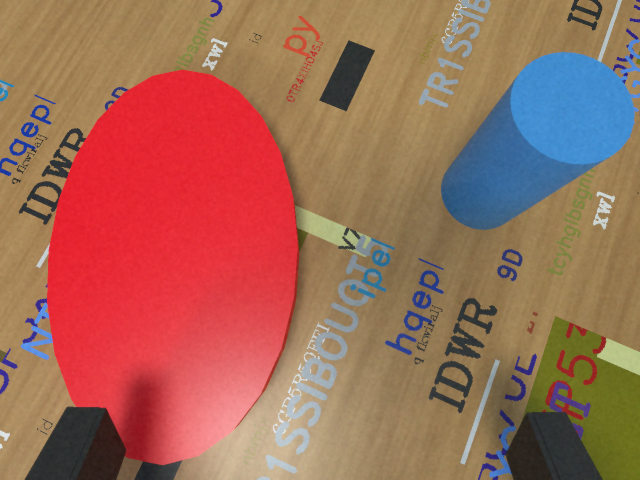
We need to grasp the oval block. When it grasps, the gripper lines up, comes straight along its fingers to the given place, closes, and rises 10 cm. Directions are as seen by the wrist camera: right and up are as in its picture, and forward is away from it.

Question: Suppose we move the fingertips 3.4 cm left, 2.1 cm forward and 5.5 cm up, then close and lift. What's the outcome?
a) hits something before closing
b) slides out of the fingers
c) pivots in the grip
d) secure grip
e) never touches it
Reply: e

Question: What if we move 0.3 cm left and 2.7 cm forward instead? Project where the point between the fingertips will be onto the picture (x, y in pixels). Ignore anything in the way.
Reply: (309, 394)

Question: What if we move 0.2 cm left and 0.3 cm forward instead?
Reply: (309, 427)
